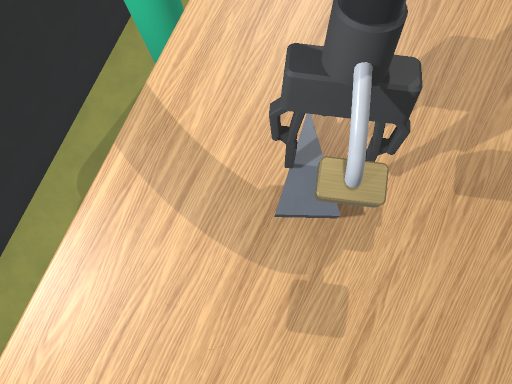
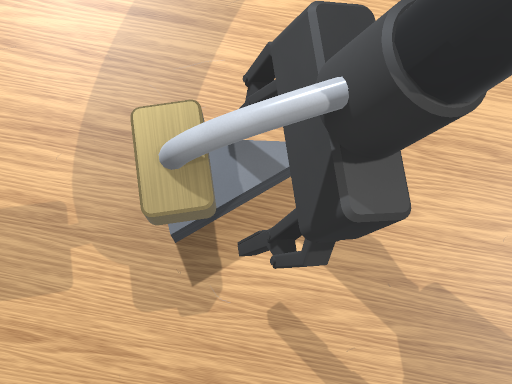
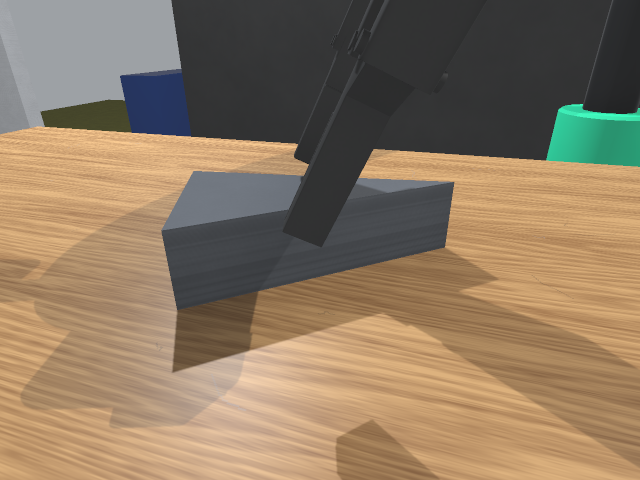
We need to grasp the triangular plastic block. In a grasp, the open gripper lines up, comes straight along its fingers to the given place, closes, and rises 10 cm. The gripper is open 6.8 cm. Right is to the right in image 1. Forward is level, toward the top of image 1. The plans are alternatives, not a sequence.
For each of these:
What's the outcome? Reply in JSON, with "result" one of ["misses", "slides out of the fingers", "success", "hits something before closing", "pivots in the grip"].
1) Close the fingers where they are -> {"result": "misses"}
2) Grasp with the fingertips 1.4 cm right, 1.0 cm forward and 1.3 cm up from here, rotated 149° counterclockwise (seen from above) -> {"result": "misses"}
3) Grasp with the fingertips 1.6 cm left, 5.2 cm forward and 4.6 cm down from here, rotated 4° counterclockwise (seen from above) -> {"result": "hits something before closing"}
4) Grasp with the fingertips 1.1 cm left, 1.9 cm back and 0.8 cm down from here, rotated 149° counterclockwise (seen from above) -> {"result": "hits something before closing"}
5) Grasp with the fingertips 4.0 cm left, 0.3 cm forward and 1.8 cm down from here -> {"result": "hits something before closing"}
